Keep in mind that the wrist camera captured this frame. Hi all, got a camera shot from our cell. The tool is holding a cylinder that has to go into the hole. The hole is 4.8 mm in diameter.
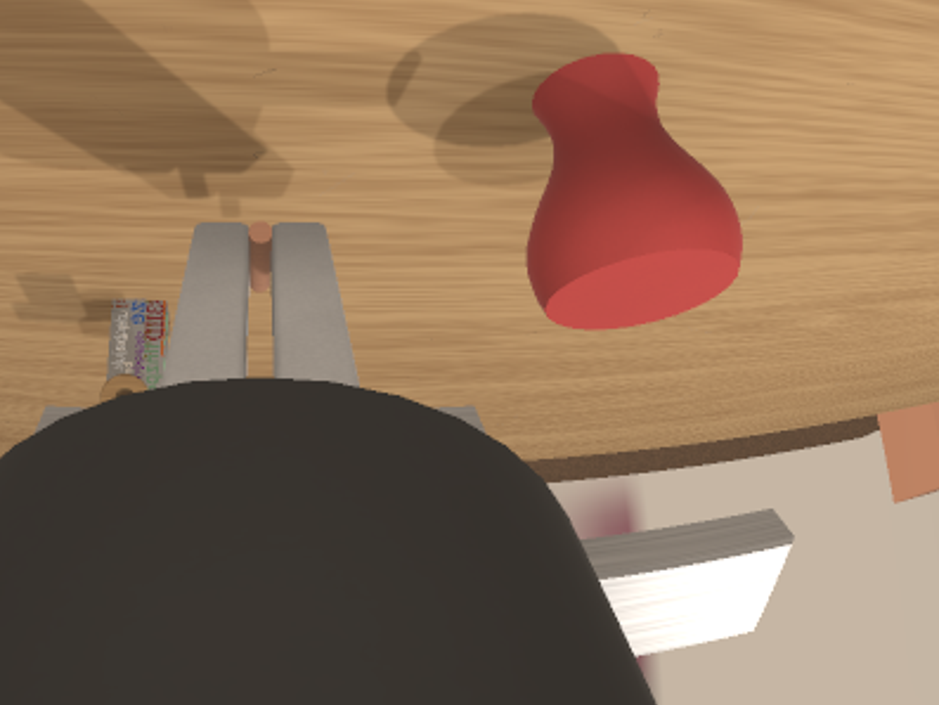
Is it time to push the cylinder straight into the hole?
Not yet. Swing the cylinder's rear end 2.9° right and 5.5° to the far side, pivoting on its tip. Shift the cylinder 34.2 mm left and 9.0 mm to the near side. Then slide it straight in.
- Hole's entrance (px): (124, 396)
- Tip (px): (259, 283)
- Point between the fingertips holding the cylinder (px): (260, 250)
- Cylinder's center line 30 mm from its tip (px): (260, 233)
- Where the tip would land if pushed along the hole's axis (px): (252, 347)
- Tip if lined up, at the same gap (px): (101, 342)
